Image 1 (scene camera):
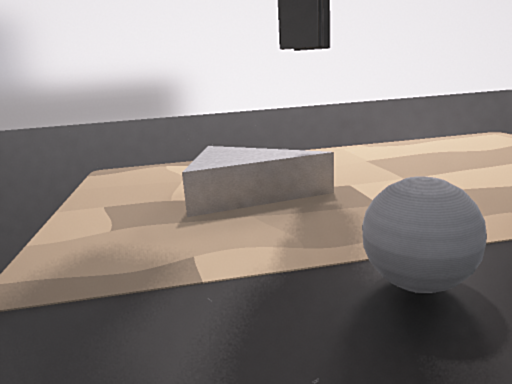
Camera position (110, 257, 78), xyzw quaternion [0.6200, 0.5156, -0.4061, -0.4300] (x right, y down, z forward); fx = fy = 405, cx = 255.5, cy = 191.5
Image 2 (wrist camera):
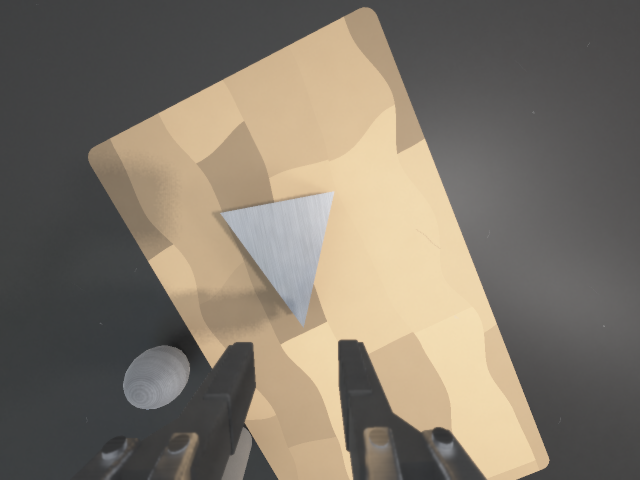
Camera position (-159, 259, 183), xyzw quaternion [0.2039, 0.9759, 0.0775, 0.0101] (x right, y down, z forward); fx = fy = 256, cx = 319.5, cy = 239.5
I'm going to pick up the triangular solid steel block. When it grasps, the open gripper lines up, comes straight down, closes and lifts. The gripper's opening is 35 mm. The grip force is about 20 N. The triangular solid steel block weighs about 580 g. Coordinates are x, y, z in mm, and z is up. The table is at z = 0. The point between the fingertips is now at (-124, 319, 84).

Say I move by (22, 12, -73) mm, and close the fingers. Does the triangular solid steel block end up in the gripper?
No.
